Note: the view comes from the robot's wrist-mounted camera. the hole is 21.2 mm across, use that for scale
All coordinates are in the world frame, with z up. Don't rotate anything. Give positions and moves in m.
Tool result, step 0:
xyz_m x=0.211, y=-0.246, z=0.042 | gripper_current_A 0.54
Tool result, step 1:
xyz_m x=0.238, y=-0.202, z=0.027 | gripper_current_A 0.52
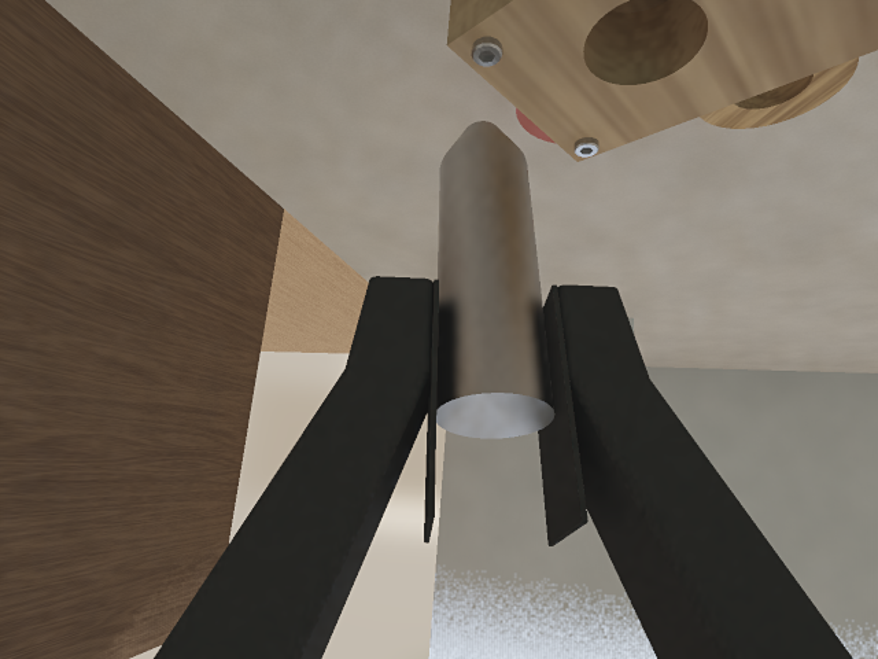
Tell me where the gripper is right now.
x=0.238, y=-0.202, z=0.027
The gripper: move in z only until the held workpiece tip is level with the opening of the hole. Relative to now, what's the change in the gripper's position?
x=0.000, y=0.000, z=-0.012
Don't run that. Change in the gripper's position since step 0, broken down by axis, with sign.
x=0.027, y=0.044, z=-0.015
